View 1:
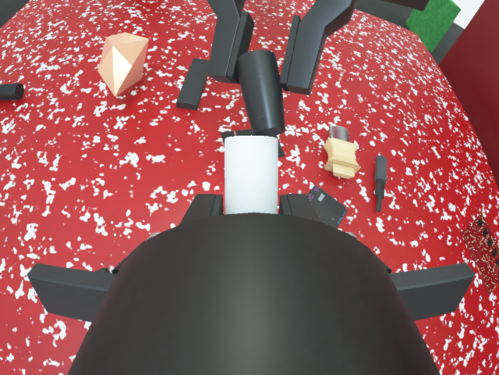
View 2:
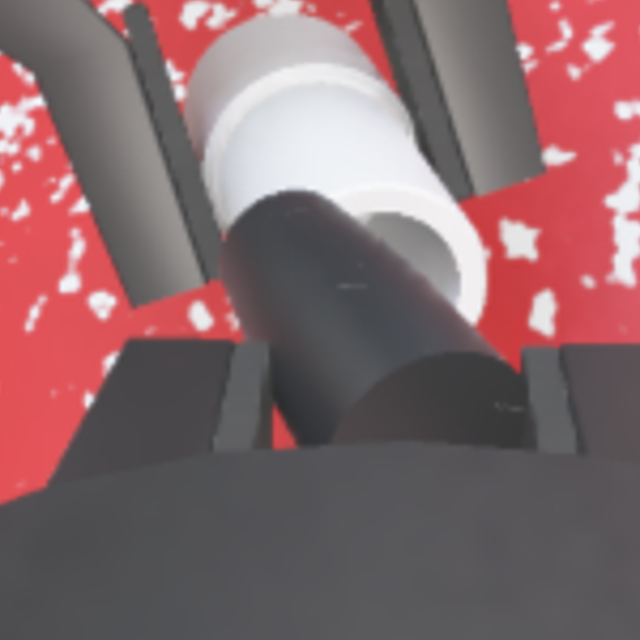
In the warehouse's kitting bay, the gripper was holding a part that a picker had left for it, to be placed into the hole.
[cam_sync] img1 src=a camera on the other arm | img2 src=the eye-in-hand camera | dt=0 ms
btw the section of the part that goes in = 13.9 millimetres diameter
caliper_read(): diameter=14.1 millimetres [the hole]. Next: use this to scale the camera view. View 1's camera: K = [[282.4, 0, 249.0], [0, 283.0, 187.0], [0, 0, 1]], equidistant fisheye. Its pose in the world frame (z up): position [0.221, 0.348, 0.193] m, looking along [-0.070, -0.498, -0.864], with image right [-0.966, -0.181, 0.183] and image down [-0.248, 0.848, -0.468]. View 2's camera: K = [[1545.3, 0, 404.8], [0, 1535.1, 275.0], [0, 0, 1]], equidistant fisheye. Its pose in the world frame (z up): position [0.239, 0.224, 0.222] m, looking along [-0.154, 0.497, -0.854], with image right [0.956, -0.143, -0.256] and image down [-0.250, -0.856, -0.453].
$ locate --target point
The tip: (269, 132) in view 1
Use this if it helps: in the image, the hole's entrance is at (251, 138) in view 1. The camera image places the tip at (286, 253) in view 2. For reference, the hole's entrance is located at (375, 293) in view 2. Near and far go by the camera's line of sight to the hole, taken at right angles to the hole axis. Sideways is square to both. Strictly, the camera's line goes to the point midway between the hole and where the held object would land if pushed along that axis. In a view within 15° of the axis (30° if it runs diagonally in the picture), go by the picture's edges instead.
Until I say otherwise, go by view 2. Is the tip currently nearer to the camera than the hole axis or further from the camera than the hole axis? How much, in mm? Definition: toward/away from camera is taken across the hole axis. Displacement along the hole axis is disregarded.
Nearer, 7.1 mm
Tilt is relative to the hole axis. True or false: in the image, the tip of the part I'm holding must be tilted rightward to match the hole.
True
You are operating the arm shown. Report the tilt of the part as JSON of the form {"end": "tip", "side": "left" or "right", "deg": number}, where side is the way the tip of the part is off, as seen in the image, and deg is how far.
{"end": "tip", "side": "left", "deg": 8}
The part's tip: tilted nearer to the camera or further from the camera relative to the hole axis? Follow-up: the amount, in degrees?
Nearer, 10°
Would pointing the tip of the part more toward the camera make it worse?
Yes
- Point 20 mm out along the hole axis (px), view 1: (251, 84)
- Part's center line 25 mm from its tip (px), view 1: (257, 66)
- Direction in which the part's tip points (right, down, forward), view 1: [0.15, 0.99, -0.08]
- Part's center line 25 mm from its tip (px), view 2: (416, 428)
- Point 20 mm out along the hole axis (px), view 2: (436, 410)
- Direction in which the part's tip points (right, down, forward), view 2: [-0.39, -0.47, 0.79]
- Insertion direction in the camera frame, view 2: [-0.22, -0.40, 0.89]
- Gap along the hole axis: 1.3 mm
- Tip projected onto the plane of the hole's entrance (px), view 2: (283, 246)
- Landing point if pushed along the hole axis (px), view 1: (269, 136)
